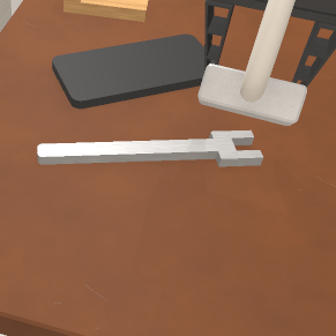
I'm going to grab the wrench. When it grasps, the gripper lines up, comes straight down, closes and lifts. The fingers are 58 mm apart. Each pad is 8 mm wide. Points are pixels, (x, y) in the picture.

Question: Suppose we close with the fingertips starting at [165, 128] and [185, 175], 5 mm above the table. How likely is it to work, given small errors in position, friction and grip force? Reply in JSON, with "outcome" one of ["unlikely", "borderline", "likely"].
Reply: {"outcome": "likely"}
